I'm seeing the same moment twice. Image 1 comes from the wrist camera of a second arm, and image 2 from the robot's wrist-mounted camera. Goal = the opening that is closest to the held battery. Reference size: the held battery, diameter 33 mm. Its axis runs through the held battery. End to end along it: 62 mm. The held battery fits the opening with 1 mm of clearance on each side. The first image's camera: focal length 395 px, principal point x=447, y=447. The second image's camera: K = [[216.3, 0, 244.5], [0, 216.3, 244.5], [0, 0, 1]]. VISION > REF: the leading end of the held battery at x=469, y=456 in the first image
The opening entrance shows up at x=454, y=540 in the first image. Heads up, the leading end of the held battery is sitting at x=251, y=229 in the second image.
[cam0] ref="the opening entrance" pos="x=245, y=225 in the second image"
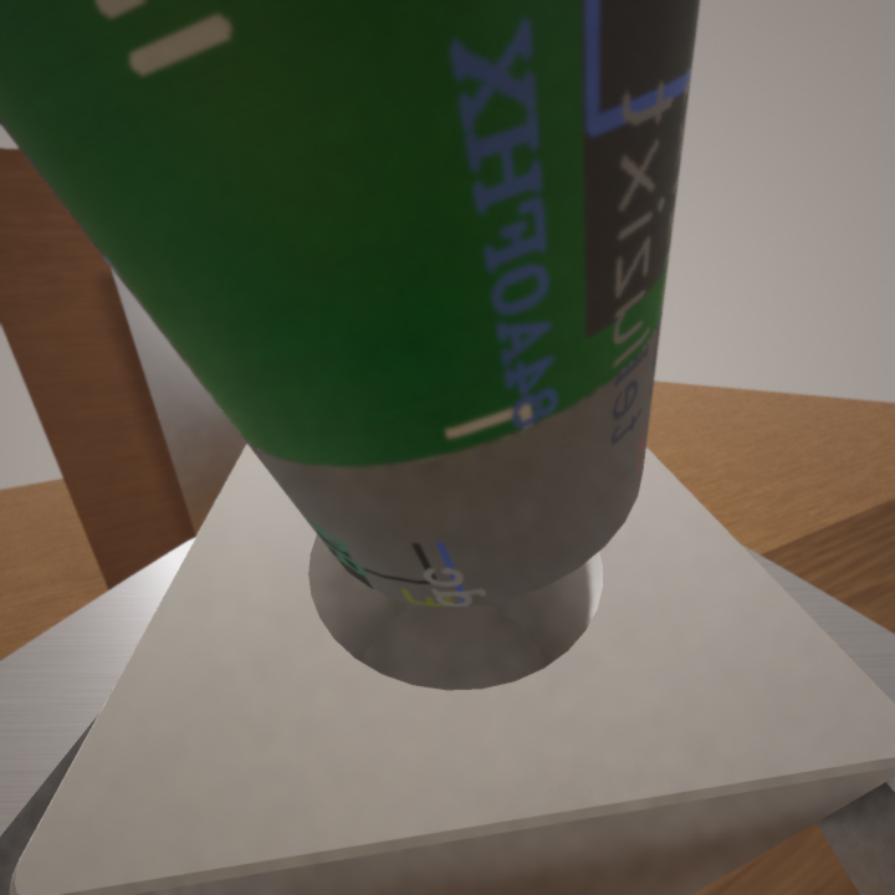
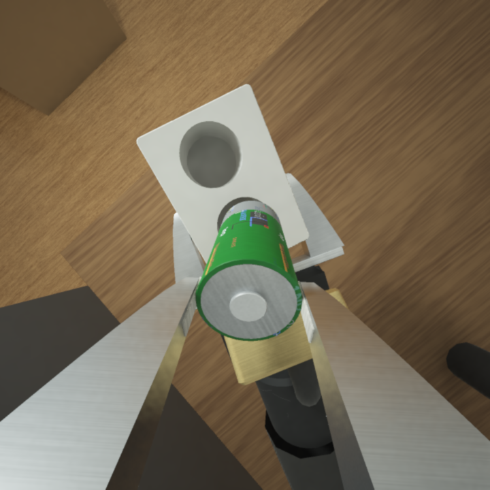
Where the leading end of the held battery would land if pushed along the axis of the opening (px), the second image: x=247, y=225
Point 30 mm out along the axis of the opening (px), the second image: x=254, y=236
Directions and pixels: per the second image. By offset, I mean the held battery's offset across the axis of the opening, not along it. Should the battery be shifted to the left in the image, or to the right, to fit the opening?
It should be shifted to the left.
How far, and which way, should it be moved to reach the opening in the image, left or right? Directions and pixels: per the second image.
1.4 mm left
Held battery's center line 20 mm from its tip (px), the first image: x=413, y=261
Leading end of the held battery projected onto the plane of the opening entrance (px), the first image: x=466, y=541
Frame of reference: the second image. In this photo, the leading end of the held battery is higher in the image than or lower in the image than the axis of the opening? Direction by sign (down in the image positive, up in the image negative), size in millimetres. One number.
-0.2
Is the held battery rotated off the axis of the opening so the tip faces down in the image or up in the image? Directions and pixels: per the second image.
Up
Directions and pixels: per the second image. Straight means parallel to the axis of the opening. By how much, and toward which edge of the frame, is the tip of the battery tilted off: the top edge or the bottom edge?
12° toward the top edge
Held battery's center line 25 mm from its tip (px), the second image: x=250, y=250
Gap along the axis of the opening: 12.9 mm
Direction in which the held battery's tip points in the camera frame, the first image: [0.24, 0.73, 0.65]
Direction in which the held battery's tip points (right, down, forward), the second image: [0.04, -0.45, 0.89]
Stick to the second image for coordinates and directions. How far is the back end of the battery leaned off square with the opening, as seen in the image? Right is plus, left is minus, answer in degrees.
-10°
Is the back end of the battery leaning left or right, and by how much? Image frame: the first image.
Left, 13°
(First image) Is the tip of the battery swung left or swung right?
It's swung right.
